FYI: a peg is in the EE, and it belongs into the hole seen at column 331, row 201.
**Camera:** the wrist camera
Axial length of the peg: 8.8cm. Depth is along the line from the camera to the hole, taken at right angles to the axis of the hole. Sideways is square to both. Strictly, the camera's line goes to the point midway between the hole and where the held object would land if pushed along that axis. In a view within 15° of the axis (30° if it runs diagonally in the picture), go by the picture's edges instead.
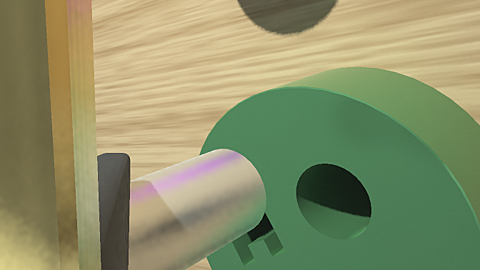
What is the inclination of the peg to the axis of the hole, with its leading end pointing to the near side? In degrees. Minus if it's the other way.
-2

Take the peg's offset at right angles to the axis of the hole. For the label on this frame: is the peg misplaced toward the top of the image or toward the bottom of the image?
Top

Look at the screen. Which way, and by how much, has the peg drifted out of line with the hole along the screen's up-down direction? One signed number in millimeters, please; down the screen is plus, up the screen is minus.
-18.4 mm

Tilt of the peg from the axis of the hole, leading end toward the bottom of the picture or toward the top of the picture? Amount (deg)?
Down, 2 degrees
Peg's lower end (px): [229, 190]
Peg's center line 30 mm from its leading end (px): [151, 228]
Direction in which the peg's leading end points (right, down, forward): [0.68, -0.14, 0.72]

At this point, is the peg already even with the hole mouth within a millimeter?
No
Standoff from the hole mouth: 44.1 mm
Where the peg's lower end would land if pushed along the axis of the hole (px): [307, 147]
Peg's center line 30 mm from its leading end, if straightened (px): [151, 233]
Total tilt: 3 degrees
